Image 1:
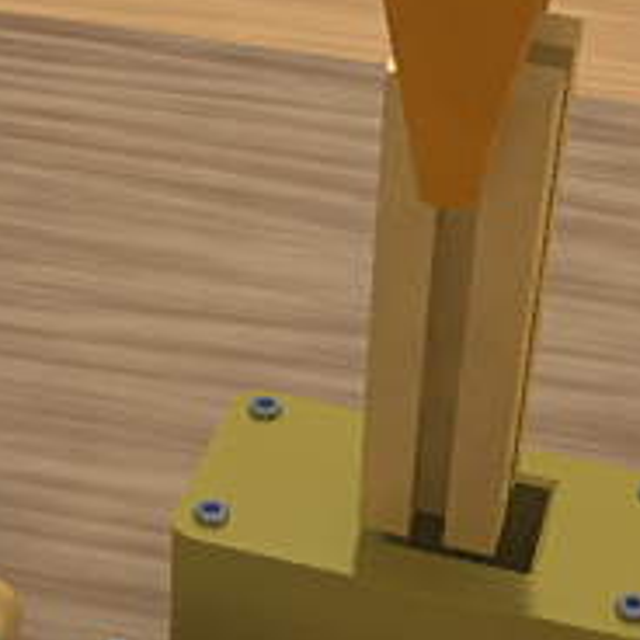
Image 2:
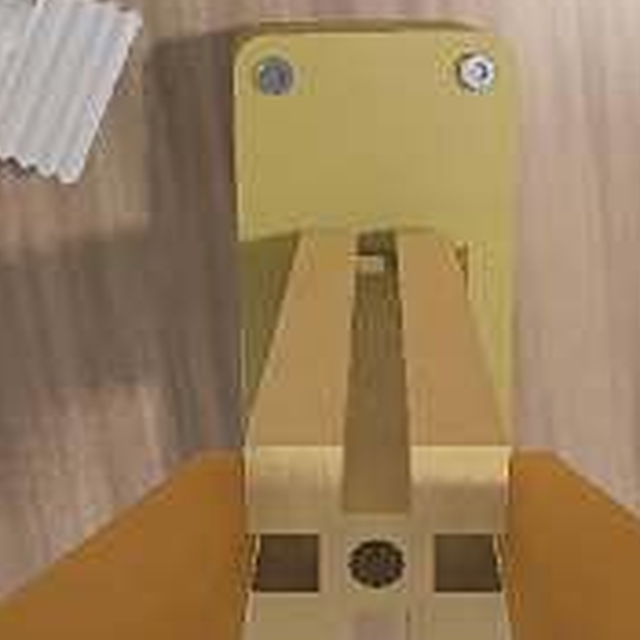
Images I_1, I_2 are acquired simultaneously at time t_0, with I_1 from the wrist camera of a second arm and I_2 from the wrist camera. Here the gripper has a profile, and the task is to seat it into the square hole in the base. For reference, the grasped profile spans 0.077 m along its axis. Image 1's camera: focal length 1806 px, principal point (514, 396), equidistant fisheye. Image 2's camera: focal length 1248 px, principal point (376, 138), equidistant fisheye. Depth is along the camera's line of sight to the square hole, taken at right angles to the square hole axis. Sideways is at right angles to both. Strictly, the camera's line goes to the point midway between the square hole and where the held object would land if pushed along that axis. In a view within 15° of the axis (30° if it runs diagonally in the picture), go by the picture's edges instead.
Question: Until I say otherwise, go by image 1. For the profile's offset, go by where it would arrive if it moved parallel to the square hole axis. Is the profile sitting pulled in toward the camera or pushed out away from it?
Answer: Pulled in toward the camera, 1.2 mm.
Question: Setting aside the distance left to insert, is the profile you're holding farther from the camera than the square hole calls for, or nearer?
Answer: Nearer
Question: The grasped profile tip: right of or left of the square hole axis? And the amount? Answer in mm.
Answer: left, 5.0 mm
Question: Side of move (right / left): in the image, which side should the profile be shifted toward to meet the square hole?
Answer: Right
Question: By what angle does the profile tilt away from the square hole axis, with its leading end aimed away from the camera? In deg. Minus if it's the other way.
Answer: 7
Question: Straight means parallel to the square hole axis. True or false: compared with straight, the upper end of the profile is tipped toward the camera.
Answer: True
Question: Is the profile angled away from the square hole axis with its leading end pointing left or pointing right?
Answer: right
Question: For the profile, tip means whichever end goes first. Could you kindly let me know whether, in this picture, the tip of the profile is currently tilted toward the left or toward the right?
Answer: The tip is tilted toward the right.
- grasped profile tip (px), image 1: (441, 493)
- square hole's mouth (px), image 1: (472, 510)
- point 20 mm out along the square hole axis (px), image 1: (490, 401)
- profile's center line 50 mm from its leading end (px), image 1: (469, 221)
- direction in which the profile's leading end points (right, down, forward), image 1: [-0.10, 0.73, 0.67]
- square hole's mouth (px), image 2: (386, 329)
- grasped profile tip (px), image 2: (376, 303)
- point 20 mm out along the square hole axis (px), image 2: (408, 376)
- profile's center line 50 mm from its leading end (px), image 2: (376, 438)
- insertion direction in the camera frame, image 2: [-0.13, -0.15, 0.98]
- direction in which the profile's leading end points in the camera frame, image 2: [0.00, -0.14, 0.99]
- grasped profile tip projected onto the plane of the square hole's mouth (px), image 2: (373, 297)
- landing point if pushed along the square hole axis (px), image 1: (438, 510)
